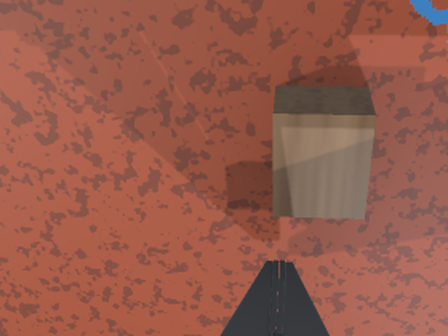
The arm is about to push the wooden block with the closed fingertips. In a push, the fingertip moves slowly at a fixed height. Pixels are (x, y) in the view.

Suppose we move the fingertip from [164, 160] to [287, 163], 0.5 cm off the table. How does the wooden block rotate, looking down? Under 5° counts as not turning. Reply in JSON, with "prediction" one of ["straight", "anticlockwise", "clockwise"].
{"prediction": "anticlockwise"}
